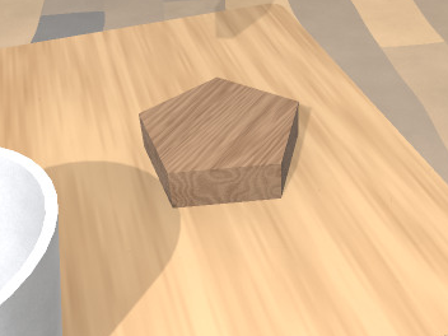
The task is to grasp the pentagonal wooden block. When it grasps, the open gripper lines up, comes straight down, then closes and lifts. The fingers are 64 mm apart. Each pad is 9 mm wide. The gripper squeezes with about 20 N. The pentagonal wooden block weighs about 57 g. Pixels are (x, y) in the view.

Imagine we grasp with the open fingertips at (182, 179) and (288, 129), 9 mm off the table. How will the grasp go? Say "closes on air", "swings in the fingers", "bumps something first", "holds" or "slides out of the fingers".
bumps something first
